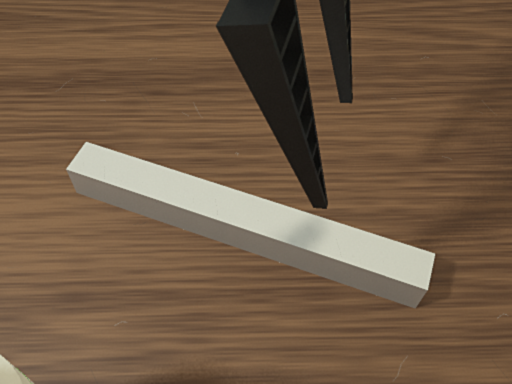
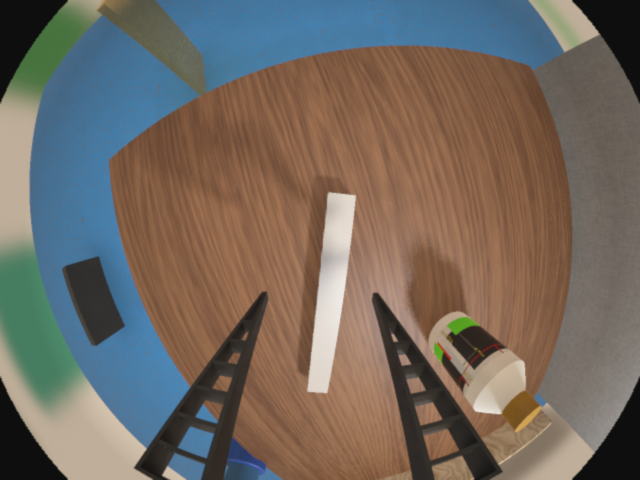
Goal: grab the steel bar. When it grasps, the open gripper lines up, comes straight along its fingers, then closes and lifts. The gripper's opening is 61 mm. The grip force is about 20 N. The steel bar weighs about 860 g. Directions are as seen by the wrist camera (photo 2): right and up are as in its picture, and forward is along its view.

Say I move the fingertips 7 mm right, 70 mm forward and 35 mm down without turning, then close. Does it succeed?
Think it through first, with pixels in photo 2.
Open fingertips: (294, 313) and (360, 313)
Their height above the table: 17 mm
Way in: clear.
The fingers overlap it by 8 mm from their tips.
Width at the pads: 22 mm
Once gripped, the pads press on it about 5° from head-on.
Weight: about 860 g
Center of mass: (327, 308)
The pads can hold that.
Answer: Yes
